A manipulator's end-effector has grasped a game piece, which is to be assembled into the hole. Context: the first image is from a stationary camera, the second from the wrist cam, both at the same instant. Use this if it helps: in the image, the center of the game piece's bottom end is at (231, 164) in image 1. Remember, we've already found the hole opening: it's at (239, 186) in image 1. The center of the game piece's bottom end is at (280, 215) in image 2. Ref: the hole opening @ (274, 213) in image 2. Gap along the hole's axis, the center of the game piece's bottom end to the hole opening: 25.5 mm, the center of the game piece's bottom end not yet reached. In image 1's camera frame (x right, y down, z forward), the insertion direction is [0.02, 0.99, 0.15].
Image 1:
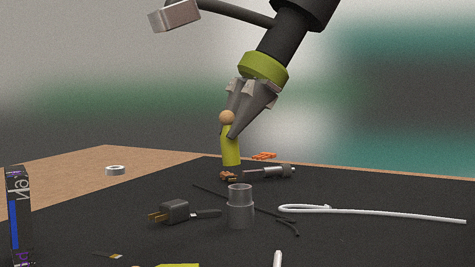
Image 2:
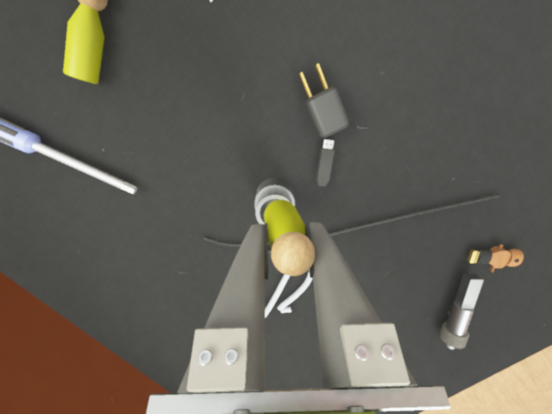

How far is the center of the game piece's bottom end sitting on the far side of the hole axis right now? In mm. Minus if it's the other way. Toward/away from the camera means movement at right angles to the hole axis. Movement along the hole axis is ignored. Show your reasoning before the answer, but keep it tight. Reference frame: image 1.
Image 1: leading end at (231, 164), hole at (239, 186)
Image 2: leading end at (280, 215), hole at (274, 213)
Let g be the gap along the axis, d the offset away from image 1's camera, and s the offset to the right in image 1
s ≈ -8.9 mm
In image 1 it looks 24.7 mm out along the axis: 0.97 g + 0.25 d = 24.7
In image 2 it looks 3.5 mm across the axis (right is positive): 0.93 d - 0.37 s = 3.5
Solving: g = 25.4 mm, d = 0.2 mm
Answer: 0.2

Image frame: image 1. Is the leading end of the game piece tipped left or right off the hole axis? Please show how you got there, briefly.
Leading end at (231, 164)
50 mm back along its center line: (227, 121)
If it were straight, that would be at (231, 121)
The difference has a component of 3.7 px left
At about 0.88 px/mm, that's 3.7 / 0.88 = 4.2 mm
Its tail end leans asin(4.2 / 50) = 5° that way, so its leading end points right
Answer: right

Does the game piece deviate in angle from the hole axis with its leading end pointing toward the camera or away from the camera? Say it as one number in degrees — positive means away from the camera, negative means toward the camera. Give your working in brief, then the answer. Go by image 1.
If it were straight, the game piece would be seen about 78° from end-on
It's seen about 80° from end-on
Its tail end leans 80 - 78 = 2° away from the camera, so its leading end points toward the camera
Answer: -2

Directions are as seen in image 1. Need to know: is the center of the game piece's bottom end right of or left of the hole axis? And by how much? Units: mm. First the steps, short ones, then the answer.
Leading end at (231, 164), hole at (239, 186)
Gap along the axis ≈ 25.5 mm
Pushed straight in, it lands at (232, 186)
Its miss has a component of 7.7 px left
Scale that way ≈ 0.87 px/mm
Offset = 7.7 / 0.87 = 8.9 mm
Answer: left, 8.9 mm
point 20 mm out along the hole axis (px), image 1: (239, 169)
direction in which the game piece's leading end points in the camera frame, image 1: [0.10, 0.99, 0.11]
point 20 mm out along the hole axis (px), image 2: (275, 224)
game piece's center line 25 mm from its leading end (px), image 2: (285, 229)
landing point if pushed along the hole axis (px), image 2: (279, 202)

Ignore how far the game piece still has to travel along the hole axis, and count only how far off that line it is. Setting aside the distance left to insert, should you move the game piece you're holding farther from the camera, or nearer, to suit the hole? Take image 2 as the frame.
Farther

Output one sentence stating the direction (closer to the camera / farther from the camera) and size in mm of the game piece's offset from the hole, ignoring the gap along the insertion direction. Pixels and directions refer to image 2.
The game piece is 8.1 mm closer to the camera.
